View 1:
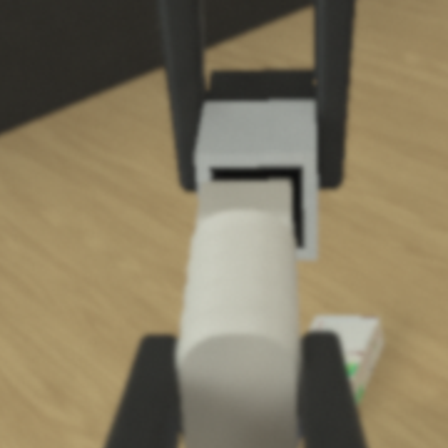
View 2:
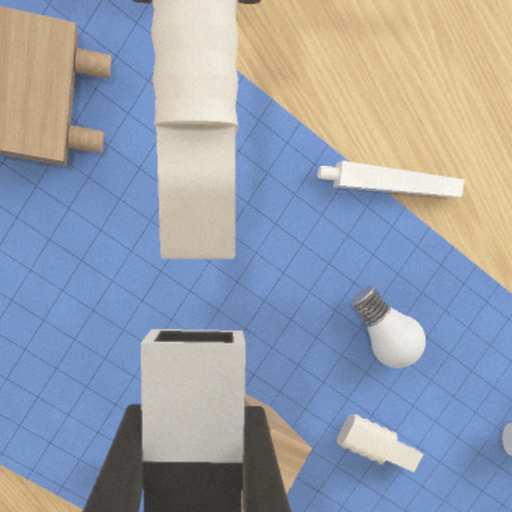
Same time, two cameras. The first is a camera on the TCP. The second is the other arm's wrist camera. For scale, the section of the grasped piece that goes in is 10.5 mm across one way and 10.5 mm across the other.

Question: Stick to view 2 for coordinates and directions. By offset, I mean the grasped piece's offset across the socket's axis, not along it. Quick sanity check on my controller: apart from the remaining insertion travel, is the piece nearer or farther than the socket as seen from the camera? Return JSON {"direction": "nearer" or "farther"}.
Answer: {"direction": "nearer"}
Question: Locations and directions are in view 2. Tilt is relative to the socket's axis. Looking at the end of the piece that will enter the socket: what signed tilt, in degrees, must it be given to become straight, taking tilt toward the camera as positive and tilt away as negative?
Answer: 2°
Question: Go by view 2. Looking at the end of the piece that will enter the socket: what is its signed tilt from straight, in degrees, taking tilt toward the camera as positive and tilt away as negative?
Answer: -2°
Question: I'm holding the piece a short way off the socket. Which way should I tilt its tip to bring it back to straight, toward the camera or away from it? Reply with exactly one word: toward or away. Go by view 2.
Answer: toward
